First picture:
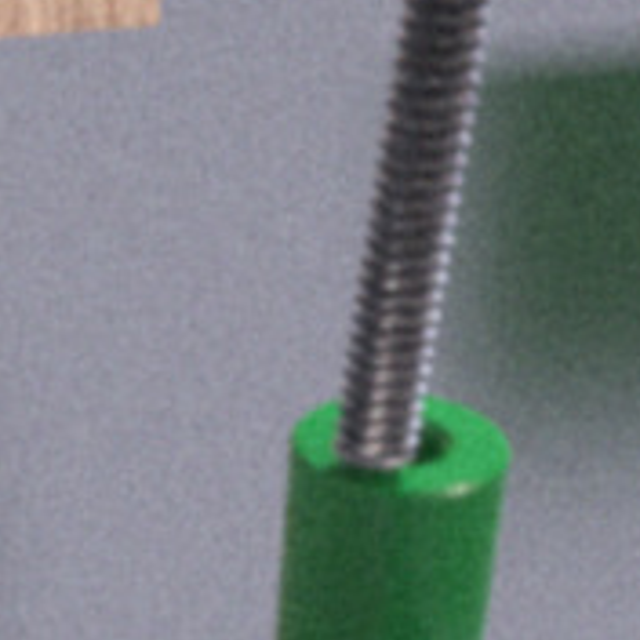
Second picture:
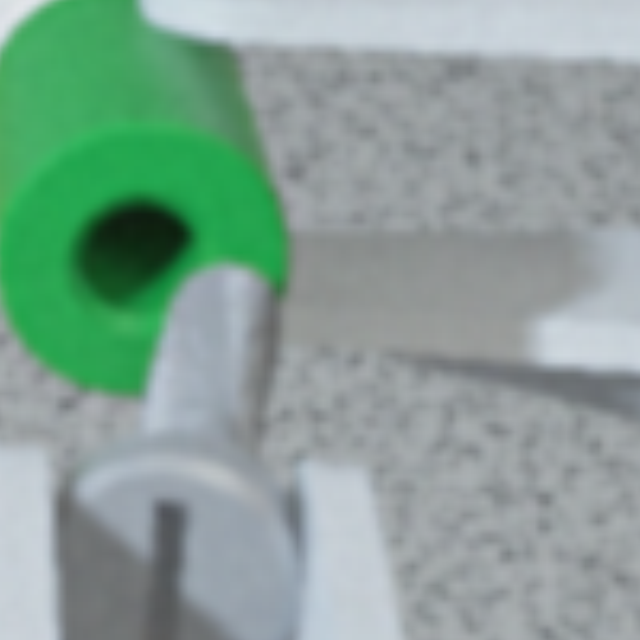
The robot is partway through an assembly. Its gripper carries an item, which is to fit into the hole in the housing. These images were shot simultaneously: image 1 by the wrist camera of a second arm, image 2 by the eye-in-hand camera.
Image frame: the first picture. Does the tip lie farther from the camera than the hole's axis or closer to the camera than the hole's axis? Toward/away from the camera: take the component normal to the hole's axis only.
Closer
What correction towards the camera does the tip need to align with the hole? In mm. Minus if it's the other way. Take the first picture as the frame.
-4.8
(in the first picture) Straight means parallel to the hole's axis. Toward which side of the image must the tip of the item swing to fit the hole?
Right
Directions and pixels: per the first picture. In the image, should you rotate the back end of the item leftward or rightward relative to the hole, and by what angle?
Leftward, 3°
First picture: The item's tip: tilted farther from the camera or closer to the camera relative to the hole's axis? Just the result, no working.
Closer
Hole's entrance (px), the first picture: (399, 439)
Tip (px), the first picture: (371, 454)
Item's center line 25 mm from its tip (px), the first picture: (432, 91)
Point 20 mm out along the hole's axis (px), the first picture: (428, 173)
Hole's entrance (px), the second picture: (142, 264)
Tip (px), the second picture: (227, 317)
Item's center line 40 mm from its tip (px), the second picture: (170, 561)
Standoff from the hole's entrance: 1.2 mm
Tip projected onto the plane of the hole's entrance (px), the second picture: (225, 309)
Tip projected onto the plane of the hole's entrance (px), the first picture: (370, 469)
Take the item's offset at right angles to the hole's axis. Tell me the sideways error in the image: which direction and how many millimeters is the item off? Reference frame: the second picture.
Right, 3.7 mm
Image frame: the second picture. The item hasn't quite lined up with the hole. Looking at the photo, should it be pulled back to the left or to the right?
It should be pulled back to the left.
